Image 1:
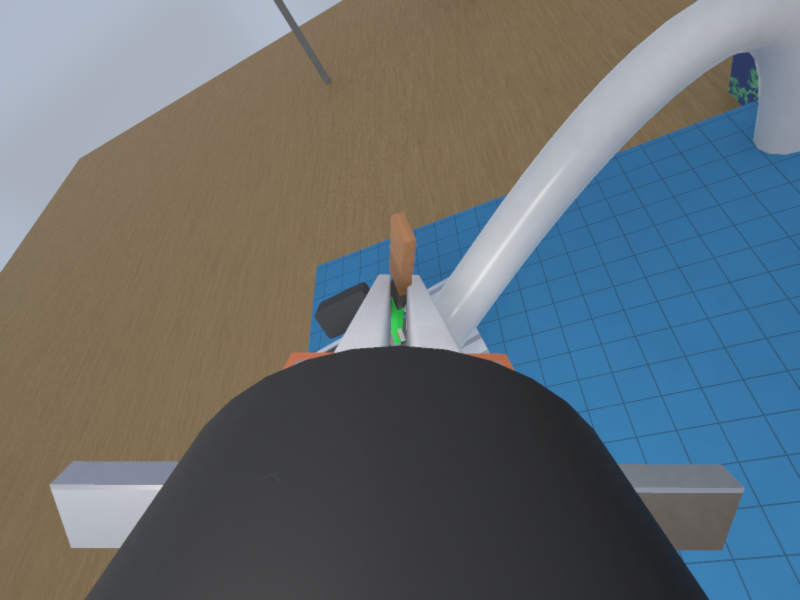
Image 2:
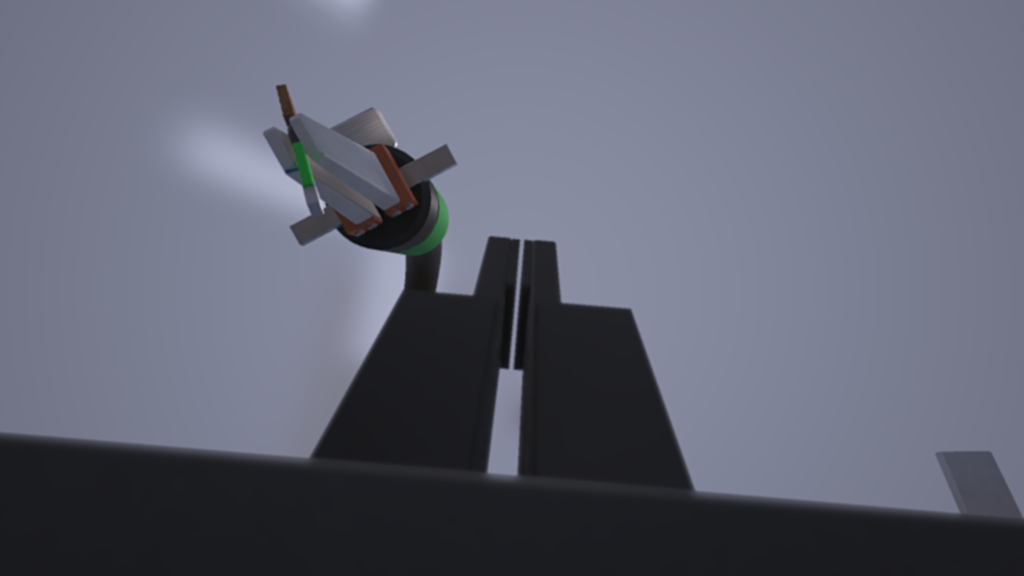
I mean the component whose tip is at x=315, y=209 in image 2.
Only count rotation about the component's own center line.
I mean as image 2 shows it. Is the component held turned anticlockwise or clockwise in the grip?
clockwise

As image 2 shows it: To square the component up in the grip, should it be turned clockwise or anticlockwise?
anticlockwise
